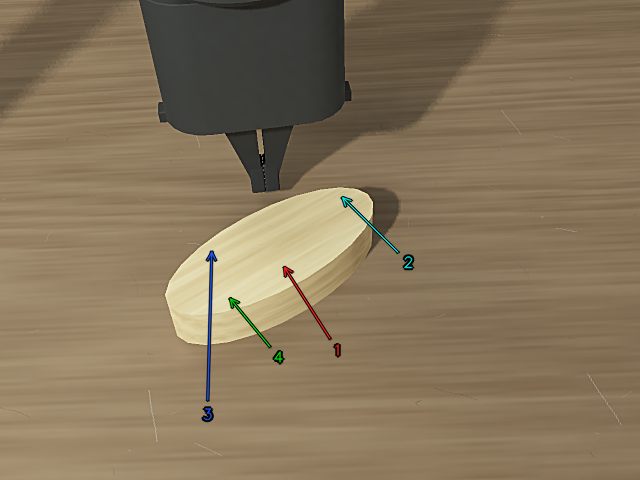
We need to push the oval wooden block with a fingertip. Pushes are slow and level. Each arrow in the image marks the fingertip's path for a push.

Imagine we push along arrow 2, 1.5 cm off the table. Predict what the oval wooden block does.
It slides, and turns counterclockwise by about 25° (seen from above).

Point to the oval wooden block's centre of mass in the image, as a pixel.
(276, 261)
